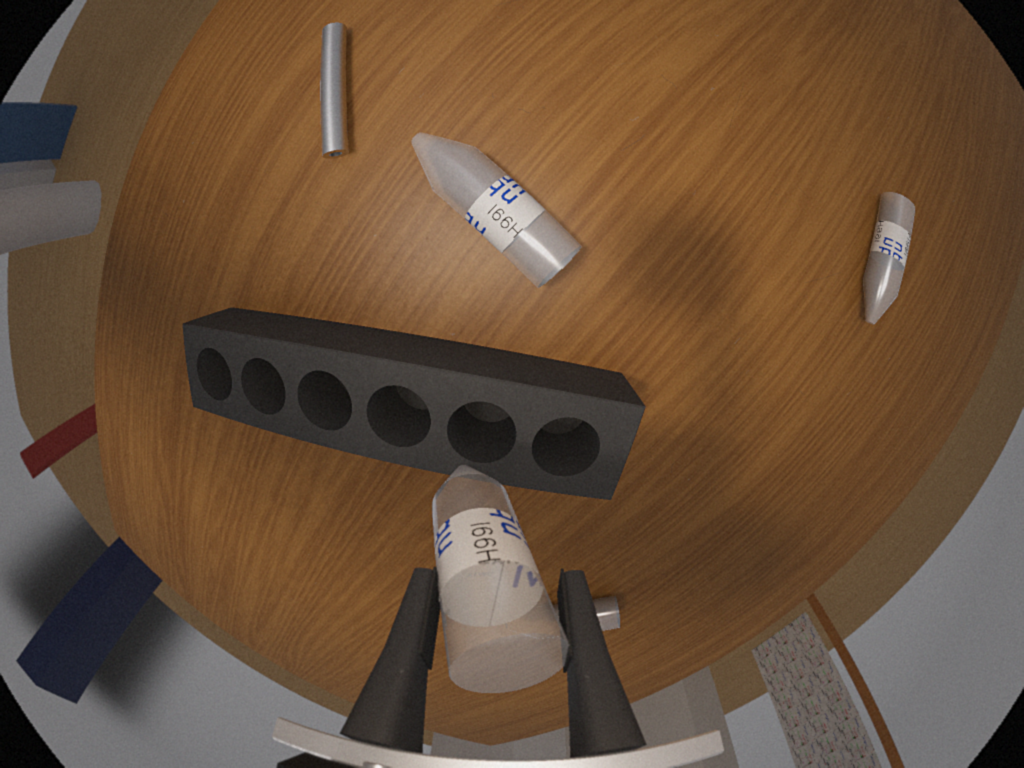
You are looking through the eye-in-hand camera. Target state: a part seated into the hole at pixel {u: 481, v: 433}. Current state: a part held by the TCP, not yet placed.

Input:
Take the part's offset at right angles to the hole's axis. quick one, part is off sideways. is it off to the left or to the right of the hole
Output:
to the left
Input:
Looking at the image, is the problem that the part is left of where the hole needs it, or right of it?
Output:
It's left of it.
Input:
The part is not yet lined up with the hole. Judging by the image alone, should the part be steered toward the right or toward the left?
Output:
Toward the right
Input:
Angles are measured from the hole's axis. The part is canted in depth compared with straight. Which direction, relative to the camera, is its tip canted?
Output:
Away from the camera
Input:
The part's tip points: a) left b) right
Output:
a
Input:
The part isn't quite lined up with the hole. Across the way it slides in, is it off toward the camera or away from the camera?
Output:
away
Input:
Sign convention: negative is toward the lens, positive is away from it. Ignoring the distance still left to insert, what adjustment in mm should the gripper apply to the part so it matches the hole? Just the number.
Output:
-13.2
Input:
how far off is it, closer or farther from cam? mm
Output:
farther, 13.2 mm
